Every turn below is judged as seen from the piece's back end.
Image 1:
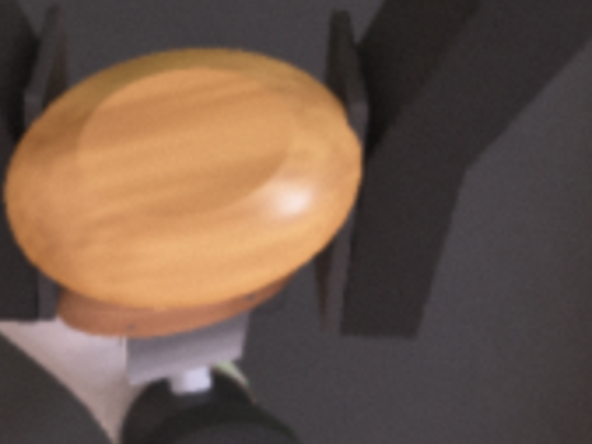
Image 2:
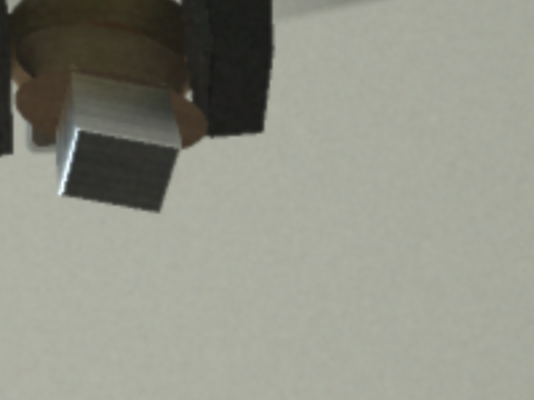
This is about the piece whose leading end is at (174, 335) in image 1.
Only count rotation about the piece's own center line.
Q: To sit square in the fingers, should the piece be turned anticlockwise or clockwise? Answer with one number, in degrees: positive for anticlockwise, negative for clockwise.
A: -18

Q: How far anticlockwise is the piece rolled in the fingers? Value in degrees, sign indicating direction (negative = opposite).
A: 18

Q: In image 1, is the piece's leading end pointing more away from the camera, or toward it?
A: Away
